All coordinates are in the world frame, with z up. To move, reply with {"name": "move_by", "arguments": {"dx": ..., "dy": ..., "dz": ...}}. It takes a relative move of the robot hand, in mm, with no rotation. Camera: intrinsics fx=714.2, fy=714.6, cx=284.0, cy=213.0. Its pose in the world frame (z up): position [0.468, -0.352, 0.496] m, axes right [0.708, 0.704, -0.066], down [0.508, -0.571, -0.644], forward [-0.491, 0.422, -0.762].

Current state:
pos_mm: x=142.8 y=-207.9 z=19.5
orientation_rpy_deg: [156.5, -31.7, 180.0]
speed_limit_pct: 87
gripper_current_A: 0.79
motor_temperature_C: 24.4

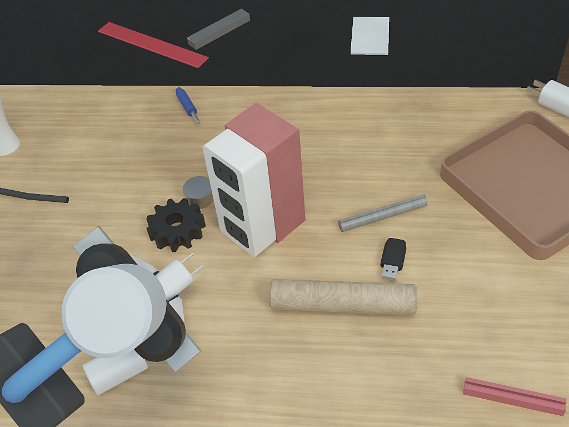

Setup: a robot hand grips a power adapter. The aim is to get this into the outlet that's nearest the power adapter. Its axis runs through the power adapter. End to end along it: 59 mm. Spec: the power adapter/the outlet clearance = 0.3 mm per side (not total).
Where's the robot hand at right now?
x=142.8 y=-207.9 z=19.5

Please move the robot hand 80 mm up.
{"name": "move_by", "arguments": {"dx": 0.0, "dy": 0.0, "dz": 80.0}}
